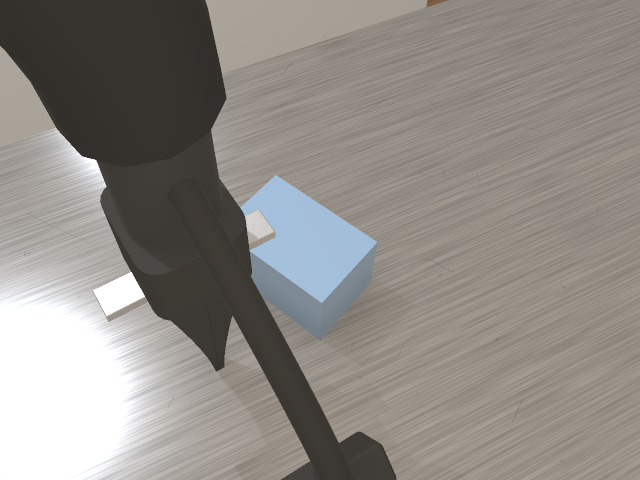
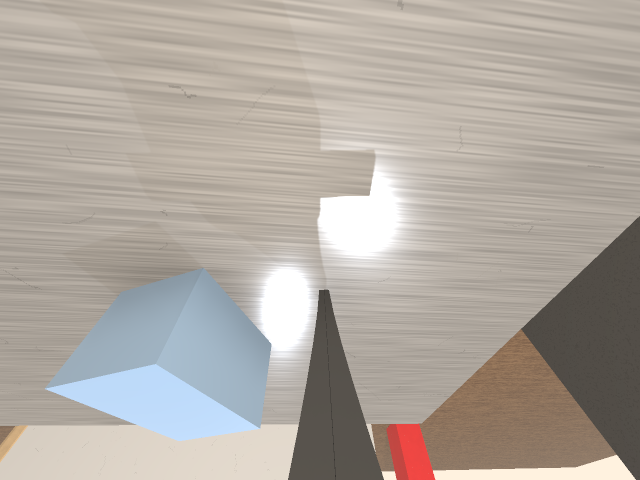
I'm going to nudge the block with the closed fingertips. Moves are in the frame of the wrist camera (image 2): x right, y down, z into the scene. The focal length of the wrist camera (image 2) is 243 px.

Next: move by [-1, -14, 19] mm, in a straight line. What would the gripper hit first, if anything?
The table

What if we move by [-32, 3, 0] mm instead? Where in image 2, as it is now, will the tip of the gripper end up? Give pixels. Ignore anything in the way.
[273, 301]

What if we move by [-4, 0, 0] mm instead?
[317, 297]

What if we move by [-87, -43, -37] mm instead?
[145, 226]
